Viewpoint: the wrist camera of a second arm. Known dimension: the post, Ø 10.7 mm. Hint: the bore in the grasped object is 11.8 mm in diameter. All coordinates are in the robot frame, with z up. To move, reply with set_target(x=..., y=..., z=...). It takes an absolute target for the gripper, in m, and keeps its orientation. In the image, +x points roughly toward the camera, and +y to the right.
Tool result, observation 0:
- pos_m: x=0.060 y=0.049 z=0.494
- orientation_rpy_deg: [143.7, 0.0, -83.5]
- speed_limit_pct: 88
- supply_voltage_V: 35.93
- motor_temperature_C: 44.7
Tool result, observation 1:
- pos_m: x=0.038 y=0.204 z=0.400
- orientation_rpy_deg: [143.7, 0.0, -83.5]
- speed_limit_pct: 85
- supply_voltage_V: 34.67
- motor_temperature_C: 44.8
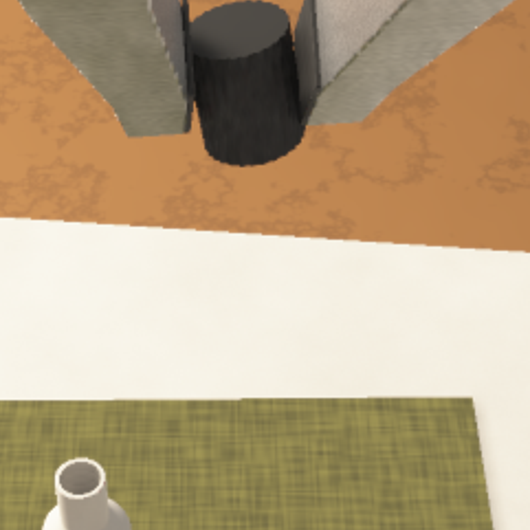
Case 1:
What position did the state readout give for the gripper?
x=0.038 y=0.204 z=0.400

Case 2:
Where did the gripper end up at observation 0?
x=0.060 y=0.049 z=0.494

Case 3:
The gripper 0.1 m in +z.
set_target(x=0.038, y=0.204, z=0.500)
